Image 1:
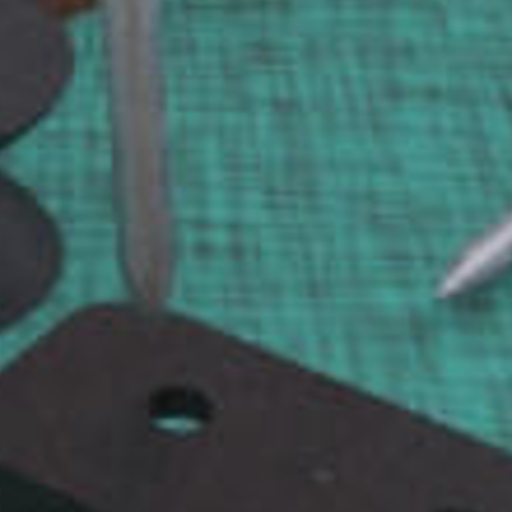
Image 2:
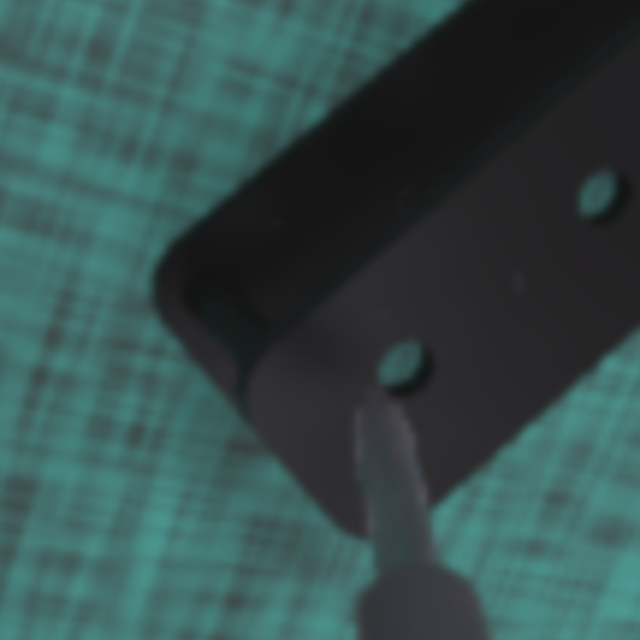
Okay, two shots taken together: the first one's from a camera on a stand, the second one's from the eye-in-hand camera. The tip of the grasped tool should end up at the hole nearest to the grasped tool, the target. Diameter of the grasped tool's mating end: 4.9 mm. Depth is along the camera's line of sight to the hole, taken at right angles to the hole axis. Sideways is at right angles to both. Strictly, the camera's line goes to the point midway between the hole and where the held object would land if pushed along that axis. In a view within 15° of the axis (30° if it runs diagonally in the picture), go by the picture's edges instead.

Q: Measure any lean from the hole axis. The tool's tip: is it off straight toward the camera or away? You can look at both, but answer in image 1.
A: Toward, by 18.1°.

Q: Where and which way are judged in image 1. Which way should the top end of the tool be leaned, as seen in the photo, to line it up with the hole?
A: Right

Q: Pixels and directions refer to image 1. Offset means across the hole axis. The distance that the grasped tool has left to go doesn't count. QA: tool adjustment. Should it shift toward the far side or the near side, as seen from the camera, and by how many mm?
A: Near side, 4 mm

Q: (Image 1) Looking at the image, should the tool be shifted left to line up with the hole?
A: No

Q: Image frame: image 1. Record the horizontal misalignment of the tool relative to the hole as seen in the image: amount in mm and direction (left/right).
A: 2 mm left
